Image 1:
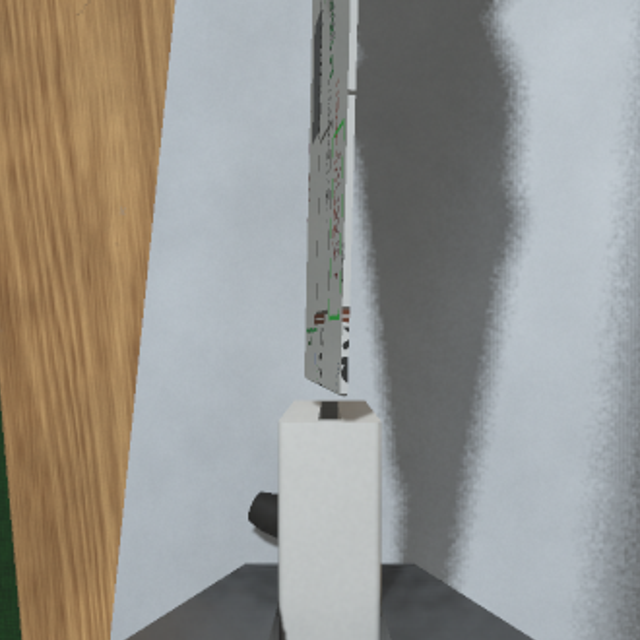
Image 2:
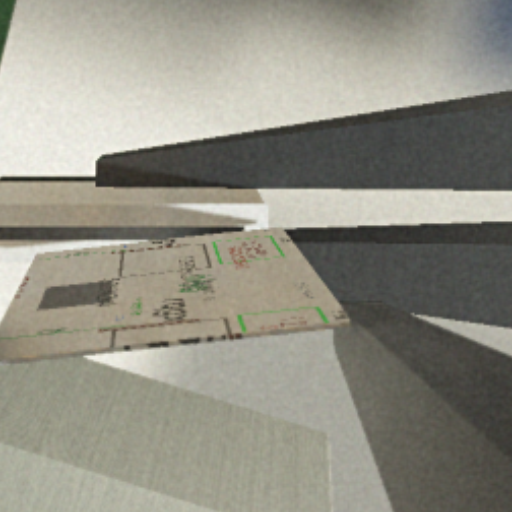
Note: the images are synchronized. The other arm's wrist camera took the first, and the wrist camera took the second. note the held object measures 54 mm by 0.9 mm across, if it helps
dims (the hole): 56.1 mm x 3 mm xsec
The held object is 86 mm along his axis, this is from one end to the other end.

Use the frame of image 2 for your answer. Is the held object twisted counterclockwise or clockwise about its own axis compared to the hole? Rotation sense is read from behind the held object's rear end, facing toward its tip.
Counterclockwise

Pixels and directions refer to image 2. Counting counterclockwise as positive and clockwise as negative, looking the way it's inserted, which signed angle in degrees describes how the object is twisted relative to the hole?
6°

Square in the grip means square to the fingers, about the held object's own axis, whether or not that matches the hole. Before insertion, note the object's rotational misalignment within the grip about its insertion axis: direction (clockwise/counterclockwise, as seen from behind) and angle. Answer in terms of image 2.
Counterclockwise, 6°

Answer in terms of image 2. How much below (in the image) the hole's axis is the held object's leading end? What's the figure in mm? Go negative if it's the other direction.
1.1

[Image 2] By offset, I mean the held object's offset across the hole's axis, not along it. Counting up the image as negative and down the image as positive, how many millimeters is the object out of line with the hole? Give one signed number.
+1.1 mm

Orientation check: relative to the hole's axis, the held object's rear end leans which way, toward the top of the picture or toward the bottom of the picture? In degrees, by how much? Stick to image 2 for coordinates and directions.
Up, 1 degree

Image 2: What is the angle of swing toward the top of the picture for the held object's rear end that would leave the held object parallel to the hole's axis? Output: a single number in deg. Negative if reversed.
-1
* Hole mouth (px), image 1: (329, 409)
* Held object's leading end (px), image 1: (322, 385)
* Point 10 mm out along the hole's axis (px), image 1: (329, 345)
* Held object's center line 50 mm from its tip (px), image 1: (330, 35)
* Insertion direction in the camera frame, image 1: [0.00, 0.99, 0.10]
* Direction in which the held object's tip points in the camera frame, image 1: [-0.02, 0.99, 0.12]
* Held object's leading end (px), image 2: (159, 241)
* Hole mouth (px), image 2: (119, 233)
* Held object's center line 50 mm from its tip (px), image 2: (162, 290)
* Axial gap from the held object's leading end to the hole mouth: 3.9 mm
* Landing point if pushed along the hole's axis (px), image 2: (159, 238)
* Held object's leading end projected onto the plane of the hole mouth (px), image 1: (322, 412)

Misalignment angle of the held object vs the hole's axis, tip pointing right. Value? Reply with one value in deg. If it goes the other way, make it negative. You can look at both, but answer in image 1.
-1
